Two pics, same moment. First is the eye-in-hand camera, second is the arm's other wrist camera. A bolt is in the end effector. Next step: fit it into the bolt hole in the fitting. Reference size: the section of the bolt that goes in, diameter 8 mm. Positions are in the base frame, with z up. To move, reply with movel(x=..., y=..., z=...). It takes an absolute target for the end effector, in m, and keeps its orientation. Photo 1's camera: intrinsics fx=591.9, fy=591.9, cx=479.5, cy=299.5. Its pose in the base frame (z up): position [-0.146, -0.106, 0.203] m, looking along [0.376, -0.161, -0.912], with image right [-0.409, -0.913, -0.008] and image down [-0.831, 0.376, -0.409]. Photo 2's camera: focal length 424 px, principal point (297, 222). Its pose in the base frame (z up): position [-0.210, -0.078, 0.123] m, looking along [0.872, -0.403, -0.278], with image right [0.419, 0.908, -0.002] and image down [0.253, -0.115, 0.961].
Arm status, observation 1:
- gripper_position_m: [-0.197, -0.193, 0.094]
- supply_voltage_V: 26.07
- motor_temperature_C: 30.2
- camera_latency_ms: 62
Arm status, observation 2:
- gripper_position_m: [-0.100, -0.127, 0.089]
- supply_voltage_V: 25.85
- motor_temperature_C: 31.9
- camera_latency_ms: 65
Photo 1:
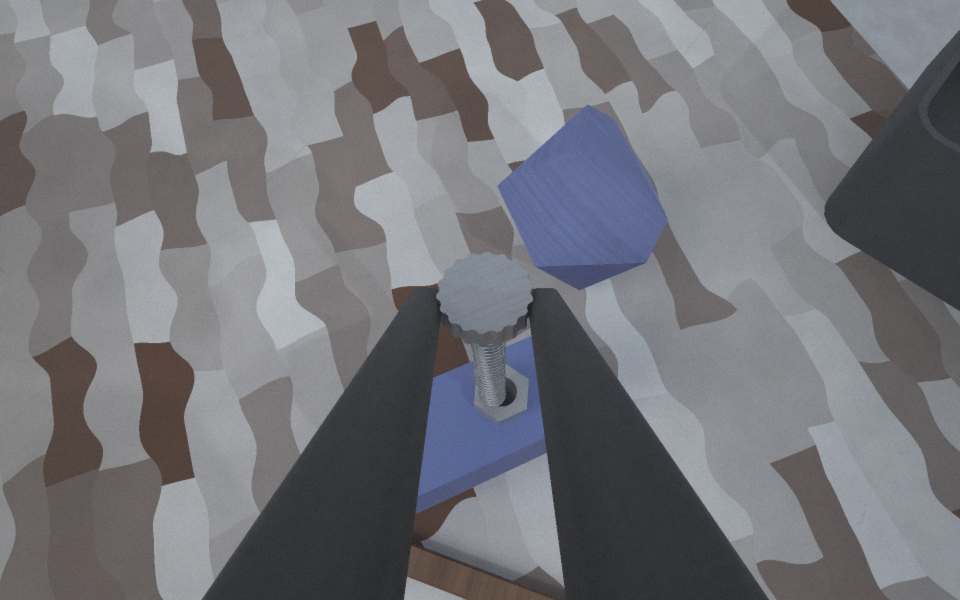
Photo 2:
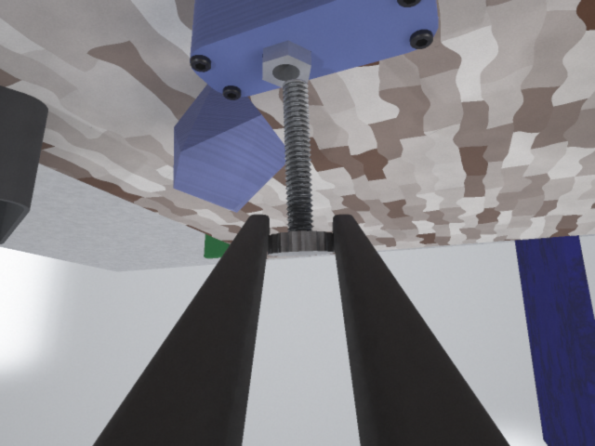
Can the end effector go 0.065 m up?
movel(x=-0.100, y=-0.127, z=0.154)
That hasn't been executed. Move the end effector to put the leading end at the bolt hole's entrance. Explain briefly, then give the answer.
Now at [-0.100, -0.127, 0.089]
Move by [0.001, -0.004, -0.006]
x: -0.100 + 0.001 = -0.099
y: -0.127 - 0.004 = -0.131
z: 0.089 - 0.006 = 0.083
Answer: movel(x=-0.099, y=-0.131, z=0.083)
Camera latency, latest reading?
65 ms
